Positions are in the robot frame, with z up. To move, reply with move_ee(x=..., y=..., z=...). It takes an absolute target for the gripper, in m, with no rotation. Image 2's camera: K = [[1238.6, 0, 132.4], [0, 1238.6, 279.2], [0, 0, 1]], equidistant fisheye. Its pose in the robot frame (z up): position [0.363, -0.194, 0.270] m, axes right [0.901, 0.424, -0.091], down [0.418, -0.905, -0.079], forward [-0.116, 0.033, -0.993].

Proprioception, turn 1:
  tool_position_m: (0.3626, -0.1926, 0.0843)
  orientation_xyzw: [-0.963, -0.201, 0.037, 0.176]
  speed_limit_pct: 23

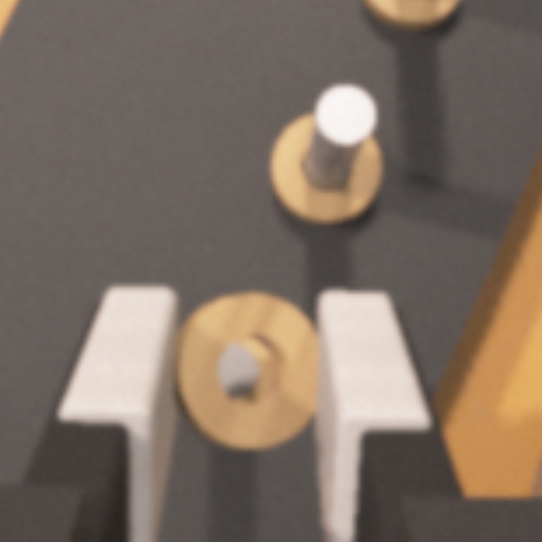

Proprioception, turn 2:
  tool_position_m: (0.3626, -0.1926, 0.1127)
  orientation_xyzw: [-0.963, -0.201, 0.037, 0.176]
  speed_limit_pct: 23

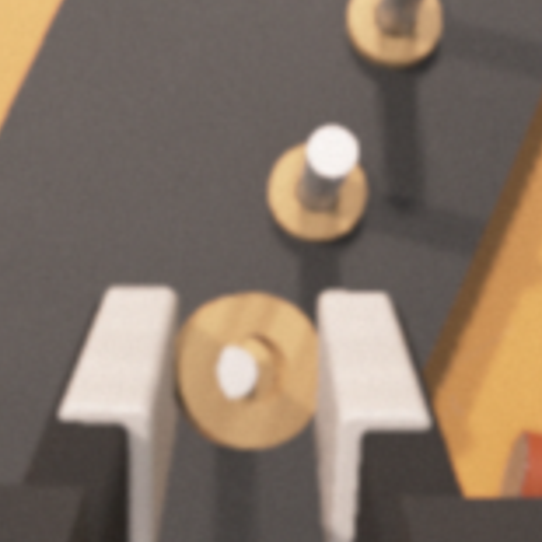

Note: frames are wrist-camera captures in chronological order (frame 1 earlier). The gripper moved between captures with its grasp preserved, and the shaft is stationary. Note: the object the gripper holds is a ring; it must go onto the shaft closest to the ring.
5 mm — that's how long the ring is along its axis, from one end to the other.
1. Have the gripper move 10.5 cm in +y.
move_ee(x=0.3626, y=-0.0876, z=0.1127)
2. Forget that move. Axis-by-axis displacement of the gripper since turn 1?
(0.0000, 0.0000, 0.0284)
